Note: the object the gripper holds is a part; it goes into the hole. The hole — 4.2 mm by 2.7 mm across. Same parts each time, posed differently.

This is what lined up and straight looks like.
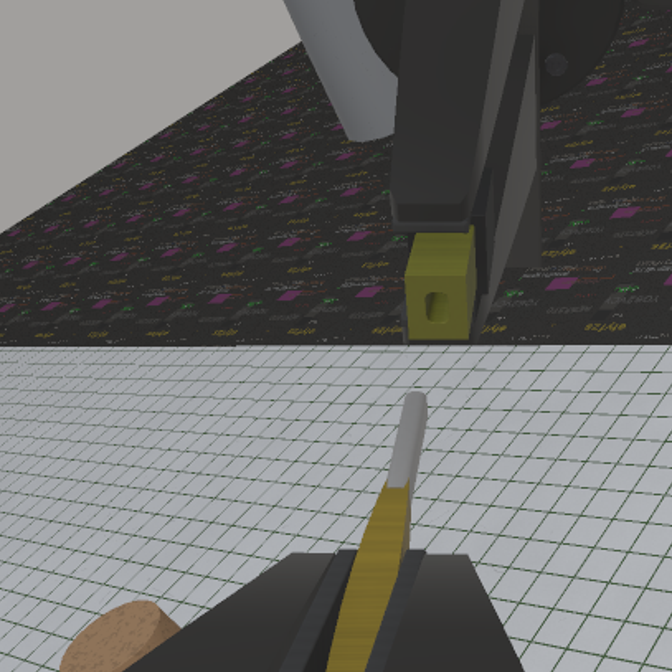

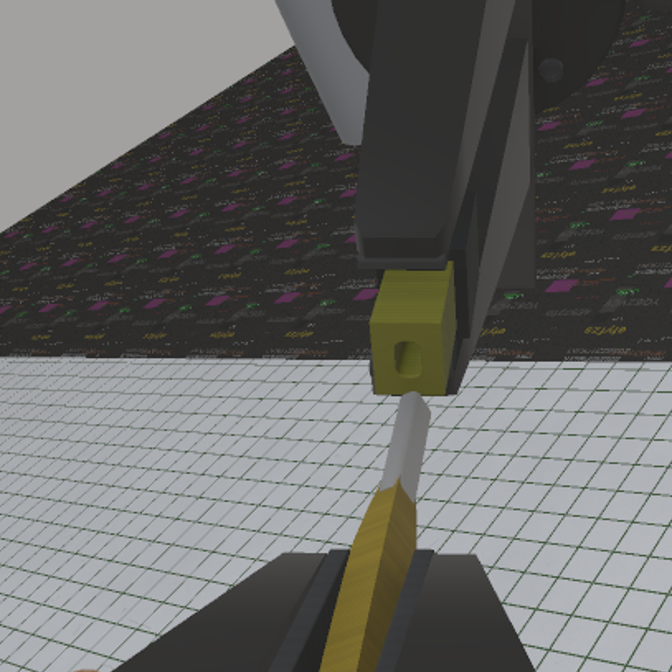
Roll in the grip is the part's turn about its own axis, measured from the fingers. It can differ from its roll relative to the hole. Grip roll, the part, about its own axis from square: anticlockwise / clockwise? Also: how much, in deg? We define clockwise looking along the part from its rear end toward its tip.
Anticlockwise, 26 deg
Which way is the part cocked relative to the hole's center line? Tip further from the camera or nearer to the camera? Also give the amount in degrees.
0 deg
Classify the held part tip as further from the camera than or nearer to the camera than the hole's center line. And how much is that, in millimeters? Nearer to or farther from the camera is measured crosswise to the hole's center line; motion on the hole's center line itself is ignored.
Further, 5 mm
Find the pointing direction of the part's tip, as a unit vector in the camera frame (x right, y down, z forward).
[0.02, -0.48, 0.88]

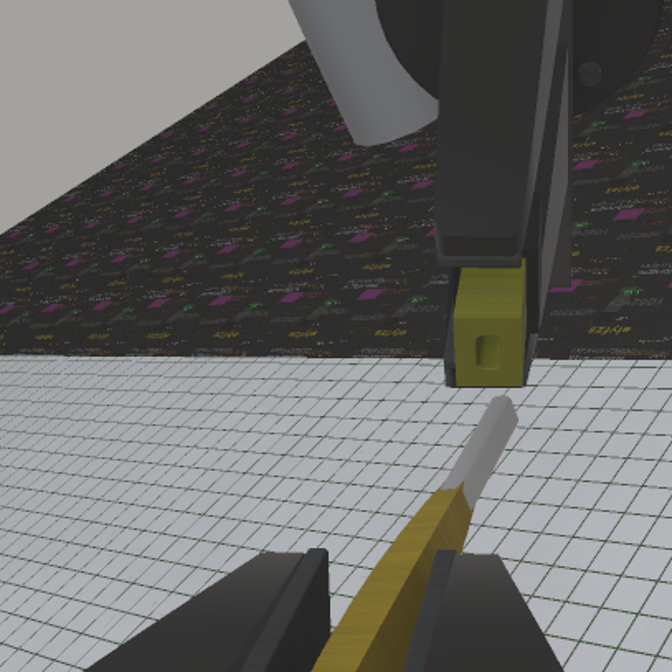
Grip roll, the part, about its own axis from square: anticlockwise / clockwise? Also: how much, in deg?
Anticlockwise, 17 deg
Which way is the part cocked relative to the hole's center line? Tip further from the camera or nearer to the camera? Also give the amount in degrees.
Nearer, 2 deg
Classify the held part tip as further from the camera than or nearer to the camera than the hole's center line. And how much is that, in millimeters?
Further, 2 mm
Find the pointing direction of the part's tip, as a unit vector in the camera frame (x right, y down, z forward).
[0.27, -0.47, 0.84]
